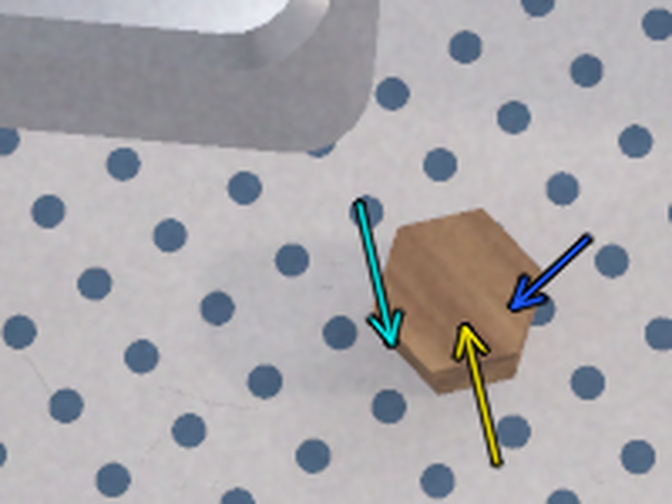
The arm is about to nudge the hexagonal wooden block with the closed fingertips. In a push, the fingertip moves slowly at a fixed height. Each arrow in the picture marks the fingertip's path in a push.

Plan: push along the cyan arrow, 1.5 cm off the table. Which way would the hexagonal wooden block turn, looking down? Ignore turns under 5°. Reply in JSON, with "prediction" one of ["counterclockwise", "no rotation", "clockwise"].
{"prediction": "counterclockwise"}
